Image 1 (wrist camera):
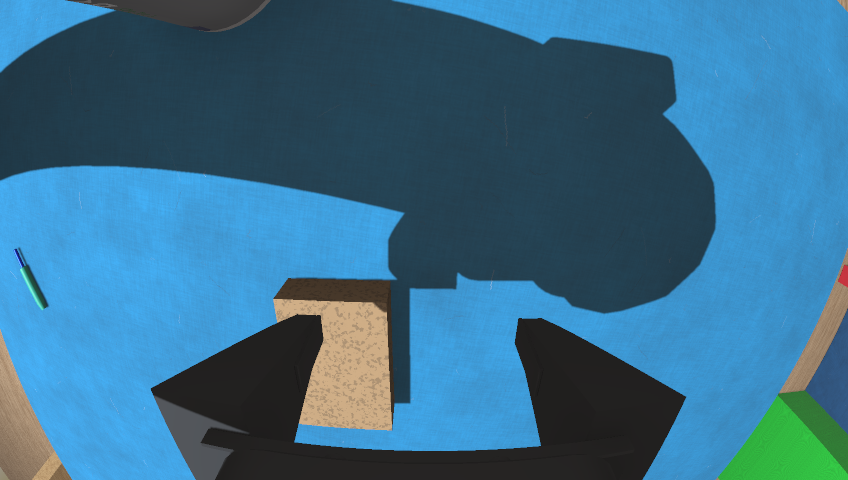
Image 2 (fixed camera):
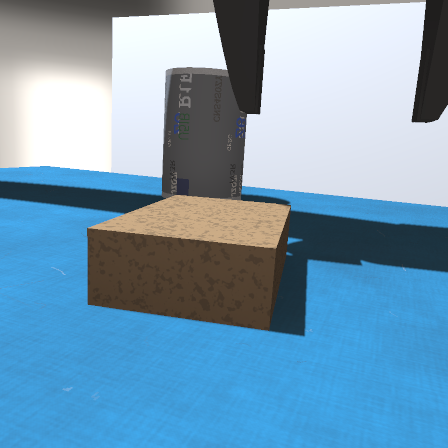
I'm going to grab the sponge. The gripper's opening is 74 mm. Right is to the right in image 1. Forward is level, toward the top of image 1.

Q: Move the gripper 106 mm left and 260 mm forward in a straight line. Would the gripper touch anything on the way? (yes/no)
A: yes
